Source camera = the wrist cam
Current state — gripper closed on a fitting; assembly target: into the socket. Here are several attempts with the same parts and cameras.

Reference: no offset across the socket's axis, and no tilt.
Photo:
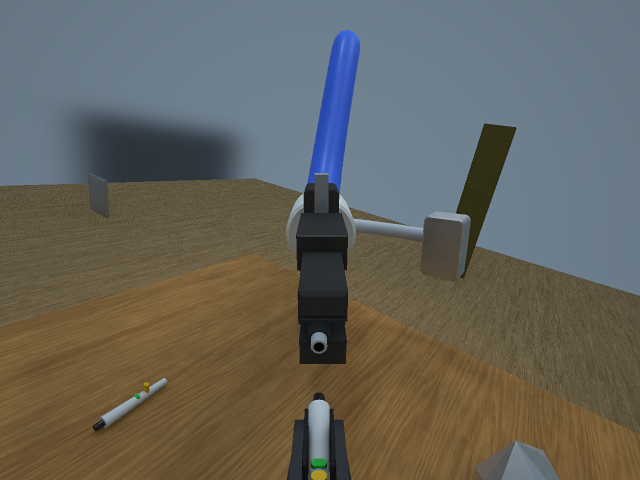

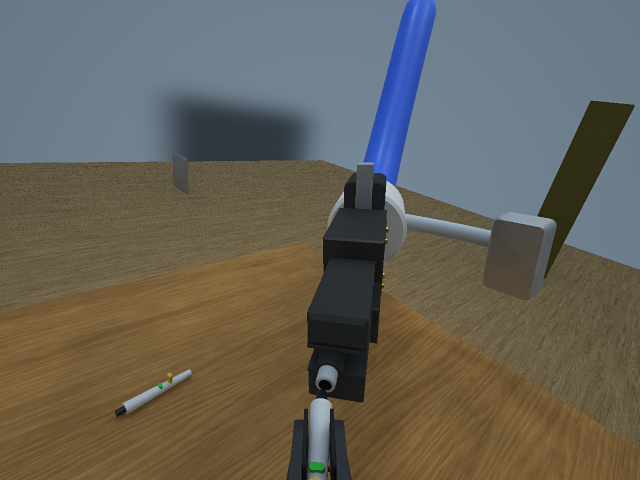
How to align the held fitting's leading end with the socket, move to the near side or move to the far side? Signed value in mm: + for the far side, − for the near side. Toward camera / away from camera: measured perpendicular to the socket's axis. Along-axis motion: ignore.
-2
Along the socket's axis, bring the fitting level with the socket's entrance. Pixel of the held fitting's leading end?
(322, 389)
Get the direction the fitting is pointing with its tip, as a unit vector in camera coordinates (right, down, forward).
[0.06, -0.42, 0.91]
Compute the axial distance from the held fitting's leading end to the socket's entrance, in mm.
2

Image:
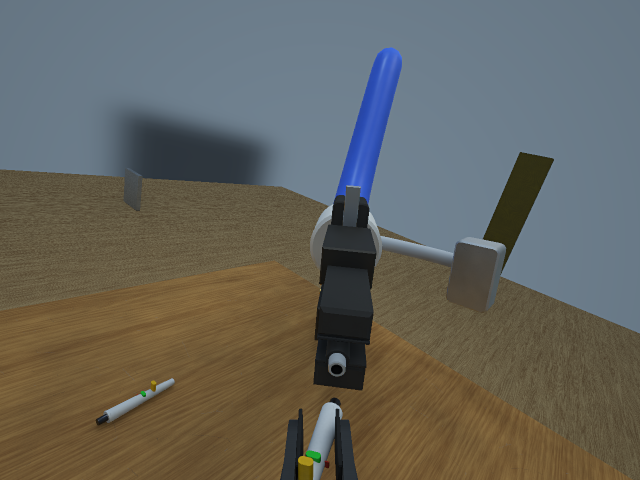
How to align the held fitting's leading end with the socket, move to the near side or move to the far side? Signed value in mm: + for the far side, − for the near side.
0
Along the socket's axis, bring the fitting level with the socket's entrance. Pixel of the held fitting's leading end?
(337, 370)
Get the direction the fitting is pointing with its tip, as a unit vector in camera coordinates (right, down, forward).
[0.28, -0.18, 0.94]
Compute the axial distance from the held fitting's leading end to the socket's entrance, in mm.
18

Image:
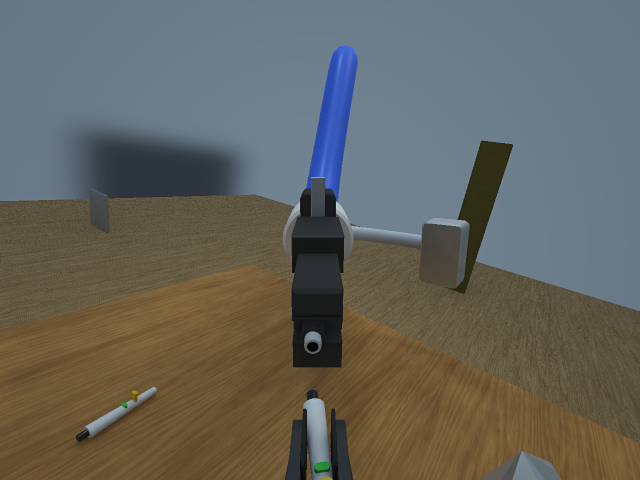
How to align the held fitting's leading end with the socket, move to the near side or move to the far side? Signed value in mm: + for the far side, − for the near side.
-4
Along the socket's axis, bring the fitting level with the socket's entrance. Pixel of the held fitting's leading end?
(313, 354)
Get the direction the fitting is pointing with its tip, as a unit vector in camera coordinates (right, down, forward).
[-0.12, -0.42, 0.90]
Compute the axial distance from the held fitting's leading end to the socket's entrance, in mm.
23

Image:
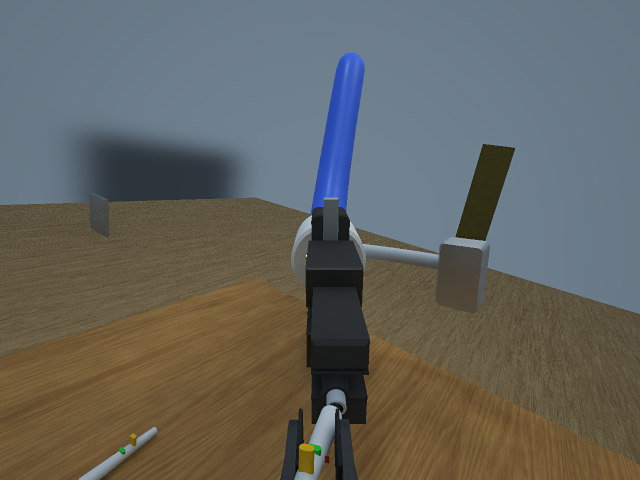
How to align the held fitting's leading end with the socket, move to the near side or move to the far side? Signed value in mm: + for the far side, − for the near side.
3
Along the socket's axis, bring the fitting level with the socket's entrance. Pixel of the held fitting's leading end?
(334, 402)
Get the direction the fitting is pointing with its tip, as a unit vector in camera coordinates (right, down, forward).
[0.26, -0.04, 0.96]
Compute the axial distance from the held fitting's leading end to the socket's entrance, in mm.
3

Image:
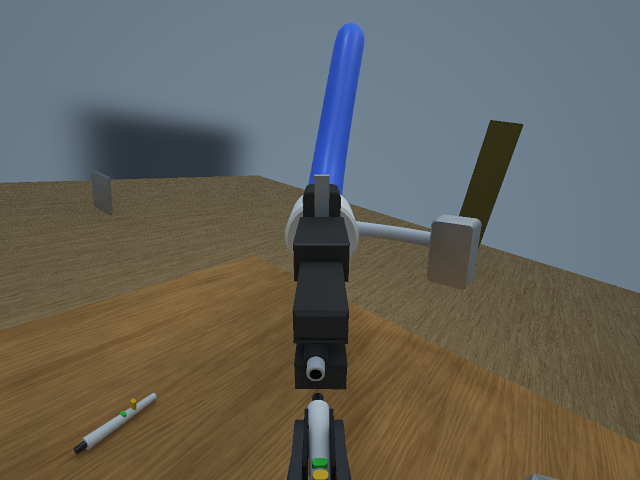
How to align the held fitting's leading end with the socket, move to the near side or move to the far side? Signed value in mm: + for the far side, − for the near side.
0
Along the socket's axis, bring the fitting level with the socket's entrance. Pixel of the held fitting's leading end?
(318, 374)
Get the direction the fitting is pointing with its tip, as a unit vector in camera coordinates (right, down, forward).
[-0.02, -0.32, 0.95]
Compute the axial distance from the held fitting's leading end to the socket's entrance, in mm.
12

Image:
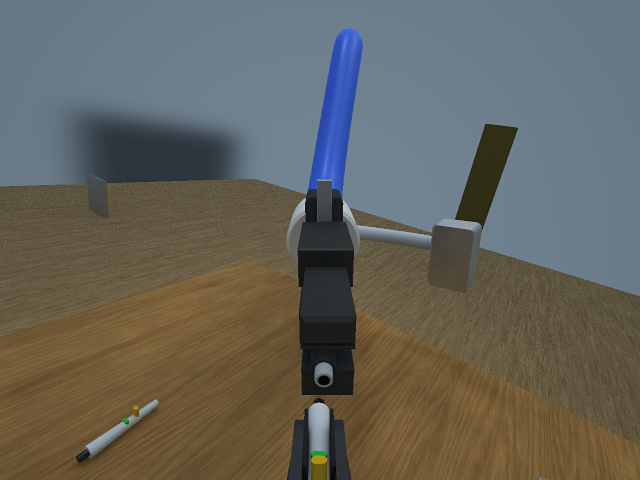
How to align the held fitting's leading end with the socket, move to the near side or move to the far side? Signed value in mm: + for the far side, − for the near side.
0
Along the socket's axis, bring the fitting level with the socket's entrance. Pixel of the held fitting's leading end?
(318, 380)
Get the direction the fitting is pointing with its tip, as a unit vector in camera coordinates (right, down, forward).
[0.00, -0.15, 0.99]
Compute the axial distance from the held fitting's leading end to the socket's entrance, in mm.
11

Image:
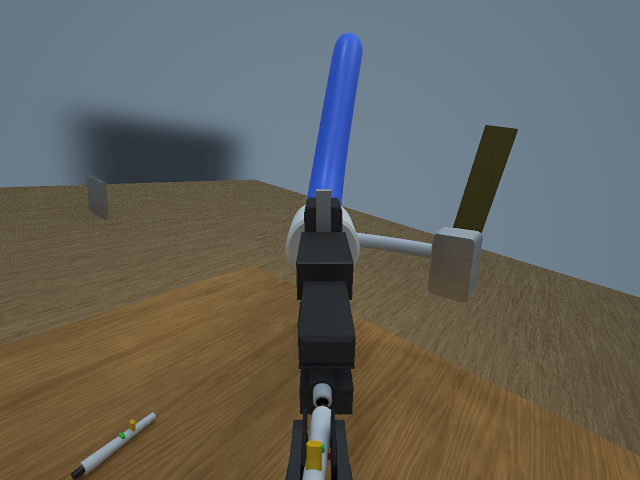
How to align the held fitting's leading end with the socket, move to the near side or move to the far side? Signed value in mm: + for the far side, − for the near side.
4
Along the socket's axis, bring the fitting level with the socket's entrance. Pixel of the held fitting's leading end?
(323, 394)
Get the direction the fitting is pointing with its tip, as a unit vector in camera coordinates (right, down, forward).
[0.09, 0.01, 1.00]
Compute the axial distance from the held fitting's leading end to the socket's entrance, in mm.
7
